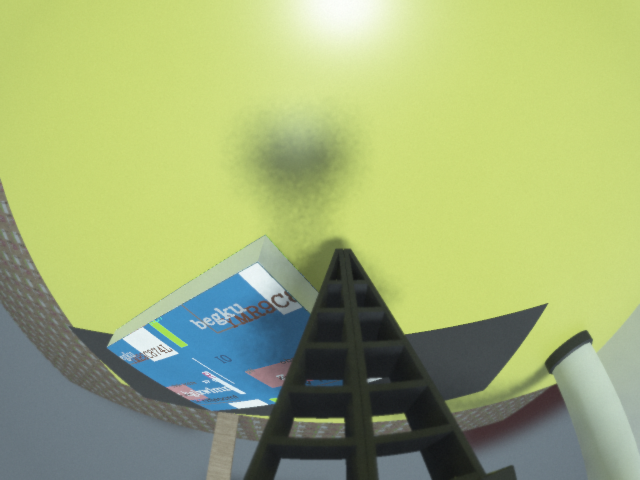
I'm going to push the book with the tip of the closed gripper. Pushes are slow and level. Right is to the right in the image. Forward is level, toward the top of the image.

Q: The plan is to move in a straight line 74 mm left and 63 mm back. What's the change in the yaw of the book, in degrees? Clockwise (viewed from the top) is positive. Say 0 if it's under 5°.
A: -9

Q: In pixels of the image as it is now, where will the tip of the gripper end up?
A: (225, 332)

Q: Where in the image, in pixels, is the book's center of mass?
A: (224, 361)

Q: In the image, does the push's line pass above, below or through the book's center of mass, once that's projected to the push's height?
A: Above it

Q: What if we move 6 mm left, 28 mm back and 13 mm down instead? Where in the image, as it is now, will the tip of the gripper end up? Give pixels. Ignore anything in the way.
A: (328, 284)
